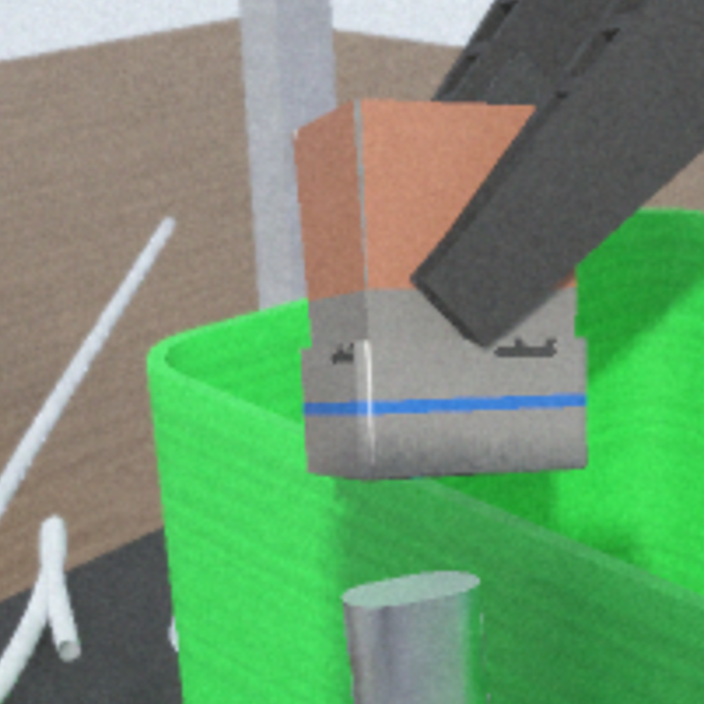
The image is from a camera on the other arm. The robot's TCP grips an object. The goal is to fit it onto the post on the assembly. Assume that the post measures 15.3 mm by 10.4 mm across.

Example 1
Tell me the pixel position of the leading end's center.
(444, 471)
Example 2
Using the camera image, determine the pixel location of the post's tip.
(410, 588)
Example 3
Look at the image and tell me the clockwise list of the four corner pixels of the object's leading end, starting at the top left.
(303, 474), (512, 463), (593, 469), (364, 481)
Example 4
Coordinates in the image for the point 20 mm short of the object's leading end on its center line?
(437, 270)
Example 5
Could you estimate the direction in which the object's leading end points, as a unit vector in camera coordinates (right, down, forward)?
[0.03, 0.97, 0.22]
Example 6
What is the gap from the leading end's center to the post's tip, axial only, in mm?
12.8 mm
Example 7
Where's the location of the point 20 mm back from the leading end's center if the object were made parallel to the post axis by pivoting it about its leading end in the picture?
(425, 271)
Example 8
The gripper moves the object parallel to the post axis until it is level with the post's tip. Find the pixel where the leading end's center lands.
(455, 591)
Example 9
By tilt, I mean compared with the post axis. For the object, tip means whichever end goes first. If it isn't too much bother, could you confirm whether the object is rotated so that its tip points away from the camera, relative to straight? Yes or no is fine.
No
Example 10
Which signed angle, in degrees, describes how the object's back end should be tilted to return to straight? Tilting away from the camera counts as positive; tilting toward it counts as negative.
-9°
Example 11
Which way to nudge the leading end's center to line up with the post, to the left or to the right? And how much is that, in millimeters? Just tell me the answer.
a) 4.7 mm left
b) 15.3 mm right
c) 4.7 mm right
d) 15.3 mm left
a
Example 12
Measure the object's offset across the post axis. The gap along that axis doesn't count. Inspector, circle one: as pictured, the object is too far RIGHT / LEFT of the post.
Right
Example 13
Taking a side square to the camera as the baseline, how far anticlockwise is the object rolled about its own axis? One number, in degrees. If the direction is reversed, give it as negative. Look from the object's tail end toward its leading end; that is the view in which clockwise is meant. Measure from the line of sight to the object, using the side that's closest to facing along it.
+22
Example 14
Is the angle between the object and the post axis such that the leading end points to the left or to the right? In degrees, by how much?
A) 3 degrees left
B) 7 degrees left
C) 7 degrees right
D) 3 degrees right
A
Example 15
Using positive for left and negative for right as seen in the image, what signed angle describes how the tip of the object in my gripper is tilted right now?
3°
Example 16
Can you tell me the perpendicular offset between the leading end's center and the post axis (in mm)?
5.4 mm
